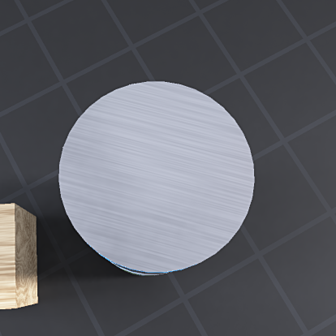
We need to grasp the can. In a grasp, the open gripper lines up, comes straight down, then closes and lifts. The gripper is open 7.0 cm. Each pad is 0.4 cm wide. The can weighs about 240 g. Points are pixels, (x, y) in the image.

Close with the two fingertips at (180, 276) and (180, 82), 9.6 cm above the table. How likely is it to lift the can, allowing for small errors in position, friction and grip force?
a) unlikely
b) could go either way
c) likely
b
